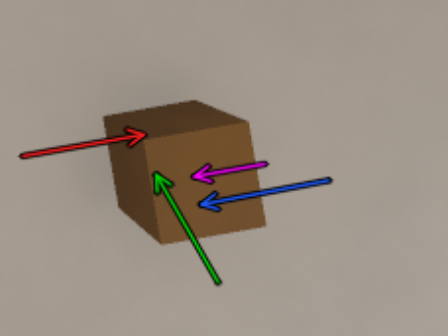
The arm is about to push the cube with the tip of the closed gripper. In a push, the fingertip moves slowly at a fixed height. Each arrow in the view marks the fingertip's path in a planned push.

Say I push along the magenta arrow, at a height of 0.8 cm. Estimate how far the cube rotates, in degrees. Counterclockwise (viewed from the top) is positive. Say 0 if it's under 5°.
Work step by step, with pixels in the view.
The push goes from [265, 163] to [194, 176].
In the view, it goes mostly left.
The center of mass is at [179, 167]. Projected to the push's height, it's at [166, 159].
The push's line passes below the center of mass.
Pushing left, below the center of mass, turns it clockwise.
Answer: -19
